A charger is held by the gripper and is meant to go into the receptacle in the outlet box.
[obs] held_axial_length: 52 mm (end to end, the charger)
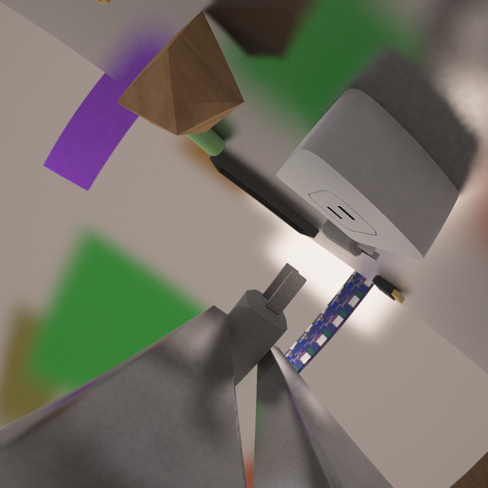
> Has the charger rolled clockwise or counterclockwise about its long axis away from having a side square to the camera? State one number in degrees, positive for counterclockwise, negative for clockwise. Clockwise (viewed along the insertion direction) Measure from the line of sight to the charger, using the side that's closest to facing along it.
-17

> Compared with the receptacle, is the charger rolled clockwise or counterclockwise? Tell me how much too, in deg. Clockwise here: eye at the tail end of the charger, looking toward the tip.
0°

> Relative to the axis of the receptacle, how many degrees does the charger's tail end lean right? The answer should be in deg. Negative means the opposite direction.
1

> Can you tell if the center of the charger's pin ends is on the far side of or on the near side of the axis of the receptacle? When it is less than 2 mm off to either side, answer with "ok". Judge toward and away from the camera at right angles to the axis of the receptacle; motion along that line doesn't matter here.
ok

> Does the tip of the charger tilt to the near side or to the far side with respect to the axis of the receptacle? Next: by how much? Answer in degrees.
0°

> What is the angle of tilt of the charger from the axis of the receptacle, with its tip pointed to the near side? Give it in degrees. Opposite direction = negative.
0
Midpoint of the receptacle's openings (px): (340, 212)
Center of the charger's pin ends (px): (296, 270)
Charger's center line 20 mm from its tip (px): (264, 311)
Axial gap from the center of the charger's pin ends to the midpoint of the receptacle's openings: 27.5 mm
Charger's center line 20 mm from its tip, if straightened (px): (263, 311)
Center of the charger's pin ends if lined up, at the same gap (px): (296, 270)
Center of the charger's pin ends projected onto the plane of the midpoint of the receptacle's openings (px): (340, 212)
